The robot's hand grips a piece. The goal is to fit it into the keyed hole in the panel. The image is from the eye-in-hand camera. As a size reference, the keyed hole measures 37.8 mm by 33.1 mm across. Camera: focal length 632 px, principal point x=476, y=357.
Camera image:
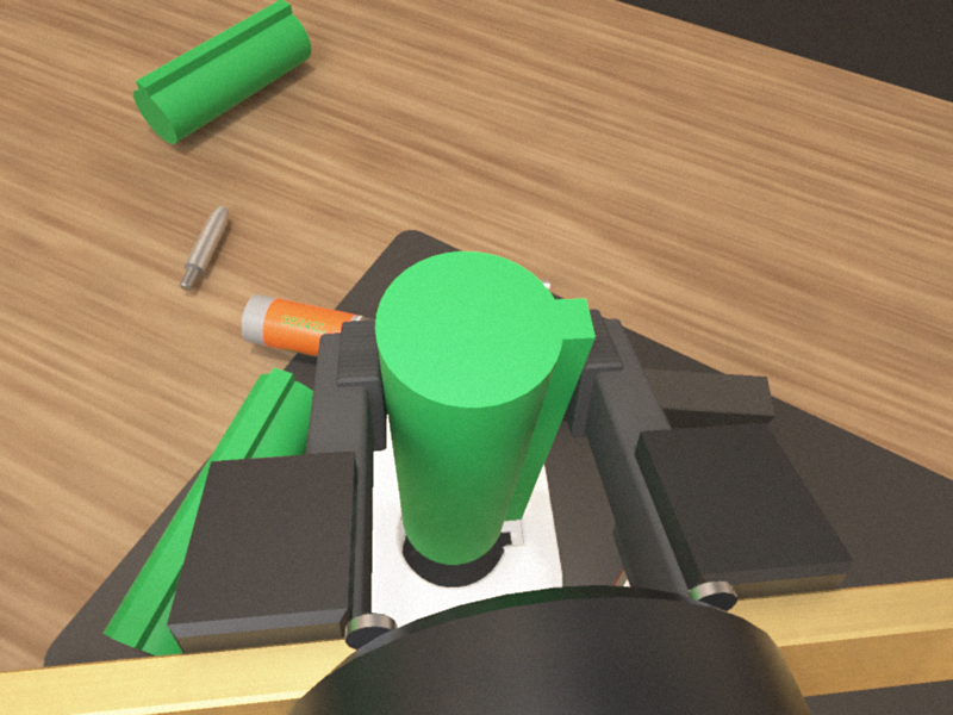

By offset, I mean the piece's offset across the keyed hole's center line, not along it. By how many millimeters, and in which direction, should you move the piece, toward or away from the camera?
1.6 mm toward the camera
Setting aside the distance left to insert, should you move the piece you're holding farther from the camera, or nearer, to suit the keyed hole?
Nearer
